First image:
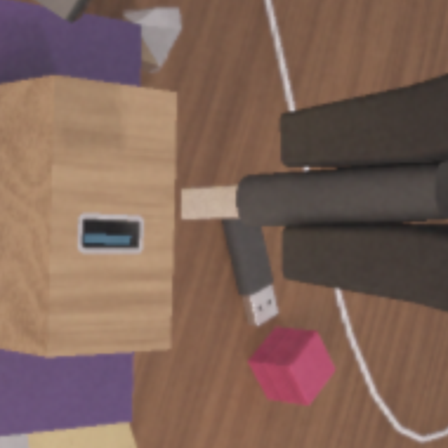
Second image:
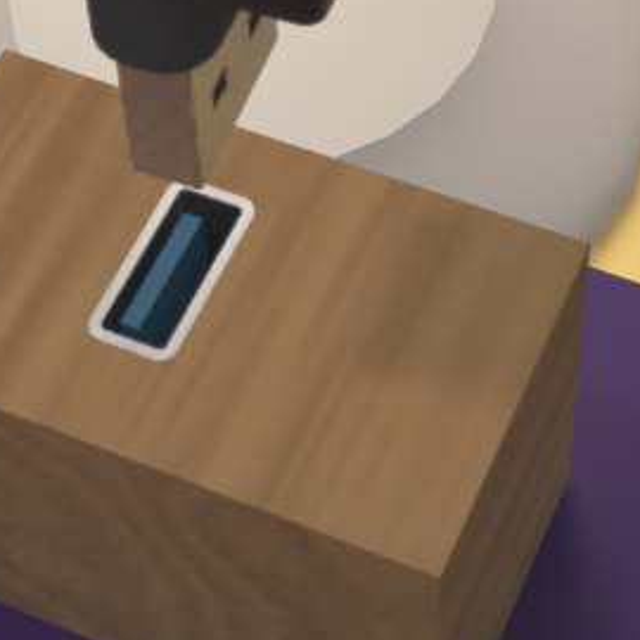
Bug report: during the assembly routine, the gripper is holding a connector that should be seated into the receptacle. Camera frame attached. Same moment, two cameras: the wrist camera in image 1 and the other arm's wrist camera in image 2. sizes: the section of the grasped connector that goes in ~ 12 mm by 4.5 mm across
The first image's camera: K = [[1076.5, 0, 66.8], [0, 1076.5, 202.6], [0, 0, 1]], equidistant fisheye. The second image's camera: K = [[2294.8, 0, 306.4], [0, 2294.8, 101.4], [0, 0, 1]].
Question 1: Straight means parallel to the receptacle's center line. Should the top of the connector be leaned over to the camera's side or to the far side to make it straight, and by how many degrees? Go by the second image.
To the far side, 2 degrees.

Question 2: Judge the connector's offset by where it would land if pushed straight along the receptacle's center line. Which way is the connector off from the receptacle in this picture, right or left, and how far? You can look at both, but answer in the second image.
Right, 3.5 mm

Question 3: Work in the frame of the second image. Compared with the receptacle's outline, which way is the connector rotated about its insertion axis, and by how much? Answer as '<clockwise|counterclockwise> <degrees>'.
counterclockwise 3

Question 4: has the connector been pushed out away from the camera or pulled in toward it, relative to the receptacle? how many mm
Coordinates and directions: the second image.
pulled in toward the camera, 3.6 mm

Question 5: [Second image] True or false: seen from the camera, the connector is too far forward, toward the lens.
True

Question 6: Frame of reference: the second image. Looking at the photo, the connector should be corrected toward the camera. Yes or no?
No
